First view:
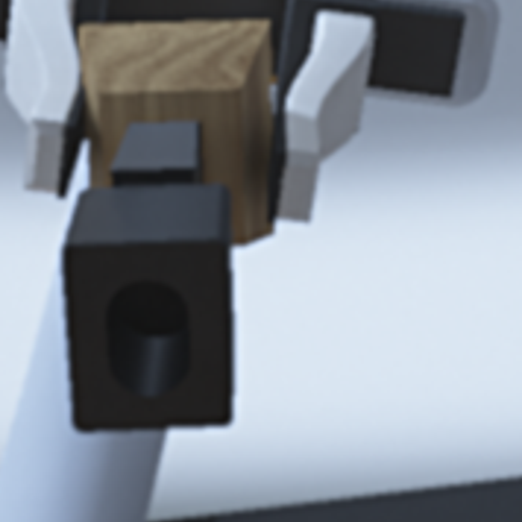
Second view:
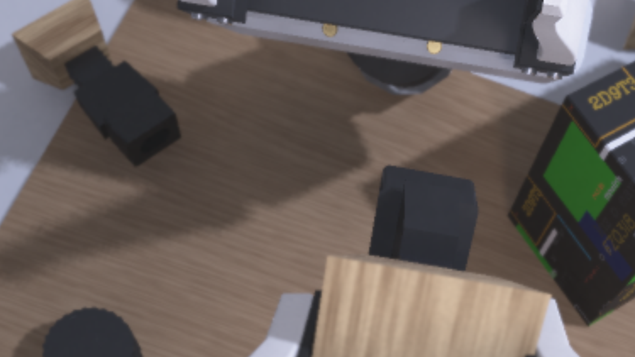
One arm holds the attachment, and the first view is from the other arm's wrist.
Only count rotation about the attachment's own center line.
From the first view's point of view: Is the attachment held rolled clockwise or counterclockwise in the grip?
counterclockwise
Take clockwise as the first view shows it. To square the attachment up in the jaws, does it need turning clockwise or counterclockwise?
clockwise
